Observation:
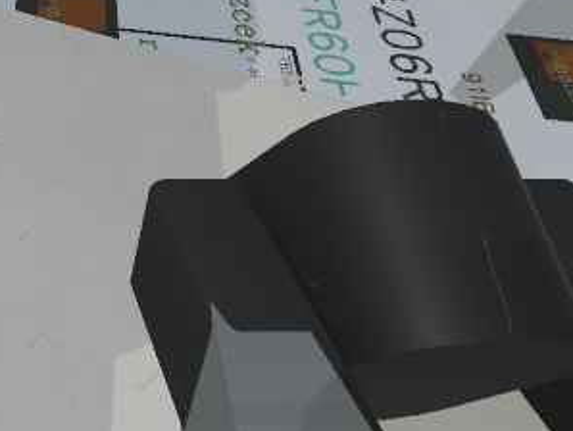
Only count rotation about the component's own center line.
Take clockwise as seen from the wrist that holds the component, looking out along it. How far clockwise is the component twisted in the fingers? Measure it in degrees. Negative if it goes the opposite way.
15
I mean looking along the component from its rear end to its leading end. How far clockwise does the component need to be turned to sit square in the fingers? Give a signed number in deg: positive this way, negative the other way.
-15
